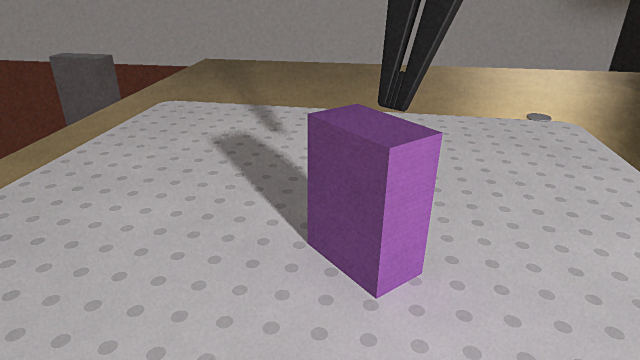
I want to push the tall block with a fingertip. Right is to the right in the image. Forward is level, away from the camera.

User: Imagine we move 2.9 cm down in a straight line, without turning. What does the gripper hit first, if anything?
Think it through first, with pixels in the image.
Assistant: Path of the gripper's tip: [391, 108] to [386, 164]
Height above the table: 5.9 cm to 3.0 cm
Nothing is in the way.
Answer: Nothing
